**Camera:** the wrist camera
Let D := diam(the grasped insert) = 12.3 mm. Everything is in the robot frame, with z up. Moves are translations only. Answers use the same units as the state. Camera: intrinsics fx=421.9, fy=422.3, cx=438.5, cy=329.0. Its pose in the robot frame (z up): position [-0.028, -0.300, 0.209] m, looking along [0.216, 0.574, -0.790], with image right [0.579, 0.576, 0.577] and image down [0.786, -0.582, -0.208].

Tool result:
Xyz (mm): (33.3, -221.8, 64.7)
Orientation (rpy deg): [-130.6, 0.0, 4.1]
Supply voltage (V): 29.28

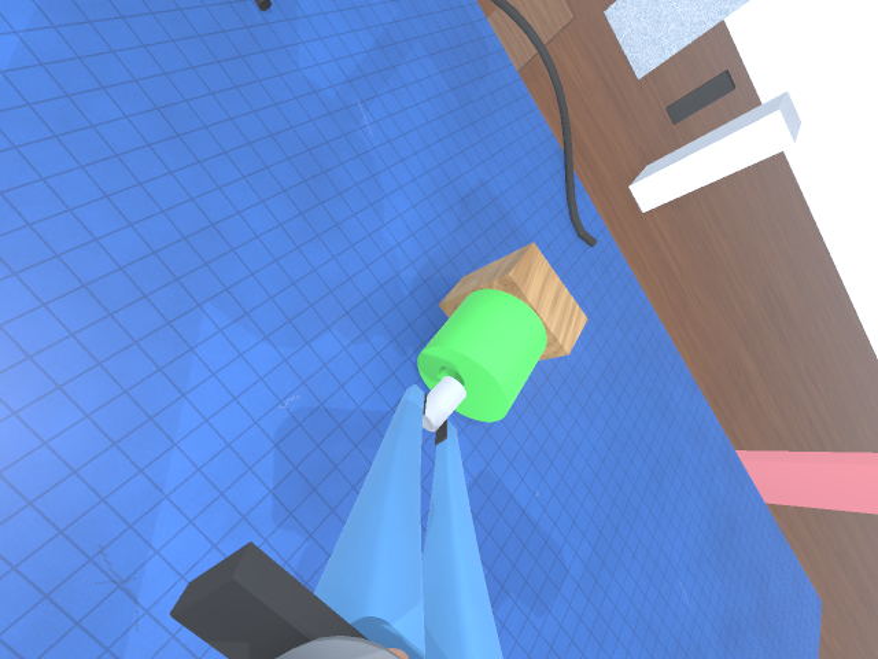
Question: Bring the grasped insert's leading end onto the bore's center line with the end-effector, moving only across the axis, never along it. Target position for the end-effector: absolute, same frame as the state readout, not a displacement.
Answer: (33.7, -221.8, 55.4)
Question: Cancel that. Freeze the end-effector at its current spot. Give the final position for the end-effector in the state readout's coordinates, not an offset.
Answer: (33.3, -221.8, 64.7)
